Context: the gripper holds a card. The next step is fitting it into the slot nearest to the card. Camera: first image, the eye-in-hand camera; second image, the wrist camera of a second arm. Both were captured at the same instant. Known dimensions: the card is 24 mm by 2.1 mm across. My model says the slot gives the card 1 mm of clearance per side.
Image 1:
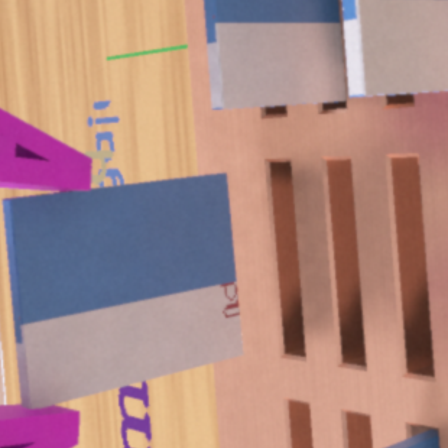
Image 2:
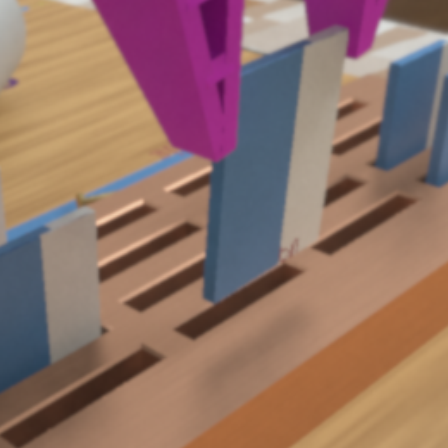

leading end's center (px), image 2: x=262, y=269

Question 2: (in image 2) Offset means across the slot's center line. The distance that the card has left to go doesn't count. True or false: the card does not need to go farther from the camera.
False
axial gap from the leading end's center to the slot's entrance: 6.4 mm
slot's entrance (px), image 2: x=241, y=296
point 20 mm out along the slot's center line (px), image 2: x=248, y=174
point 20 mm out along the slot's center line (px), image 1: x=168, y=282
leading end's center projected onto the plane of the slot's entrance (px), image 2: x=259, y=306
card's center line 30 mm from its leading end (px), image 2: x=284, y=65
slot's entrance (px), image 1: x=285, y=259
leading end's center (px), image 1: x=231, y=263
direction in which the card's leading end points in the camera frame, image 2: [0.04, 0.81, 0.59]
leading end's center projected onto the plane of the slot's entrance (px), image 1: x=266, y=256

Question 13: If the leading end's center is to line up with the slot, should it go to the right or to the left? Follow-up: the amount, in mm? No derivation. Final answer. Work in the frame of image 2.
left, 2.8 mm

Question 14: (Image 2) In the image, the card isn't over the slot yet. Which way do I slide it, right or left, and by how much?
Left, 2.8 mm

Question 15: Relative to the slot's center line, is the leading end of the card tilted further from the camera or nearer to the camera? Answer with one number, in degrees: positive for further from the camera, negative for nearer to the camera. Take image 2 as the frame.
+1
